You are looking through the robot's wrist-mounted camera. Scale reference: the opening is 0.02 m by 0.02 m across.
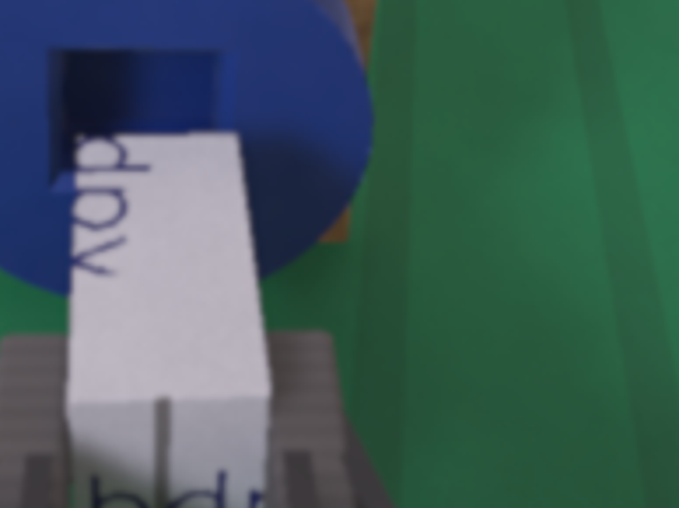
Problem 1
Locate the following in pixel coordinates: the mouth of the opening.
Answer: (140, 122)
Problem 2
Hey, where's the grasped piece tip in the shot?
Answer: (157, 195)
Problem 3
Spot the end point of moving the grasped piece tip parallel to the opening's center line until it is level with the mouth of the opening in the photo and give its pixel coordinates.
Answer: (156, 146)
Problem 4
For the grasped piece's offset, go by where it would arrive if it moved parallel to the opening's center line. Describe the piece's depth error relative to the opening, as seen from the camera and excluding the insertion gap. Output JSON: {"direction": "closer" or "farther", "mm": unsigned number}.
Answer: {"direction": "farther", "mm": 3.8}
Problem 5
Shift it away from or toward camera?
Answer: Toward
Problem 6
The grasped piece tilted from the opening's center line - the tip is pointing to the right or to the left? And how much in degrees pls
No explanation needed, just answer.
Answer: left, 1°
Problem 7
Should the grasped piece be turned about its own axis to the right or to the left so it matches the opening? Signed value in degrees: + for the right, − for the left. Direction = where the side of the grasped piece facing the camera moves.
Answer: 1
